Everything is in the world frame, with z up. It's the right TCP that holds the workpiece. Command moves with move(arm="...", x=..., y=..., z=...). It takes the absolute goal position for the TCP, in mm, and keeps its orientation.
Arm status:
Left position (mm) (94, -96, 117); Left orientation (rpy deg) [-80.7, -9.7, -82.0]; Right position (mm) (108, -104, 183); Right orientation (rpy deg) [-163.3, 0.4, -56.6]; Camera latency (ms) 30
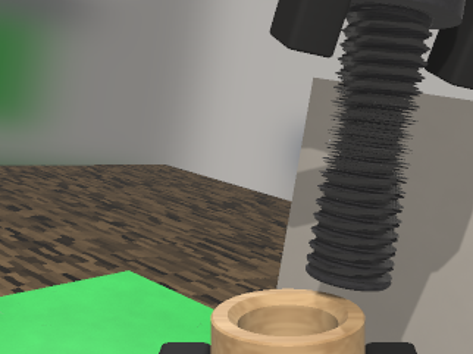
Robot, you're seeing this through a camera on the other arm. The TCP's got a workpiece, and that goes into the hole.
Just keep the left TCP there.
move(arm="left", x=94, y=-96, z=117)

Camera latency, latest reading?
30 ms
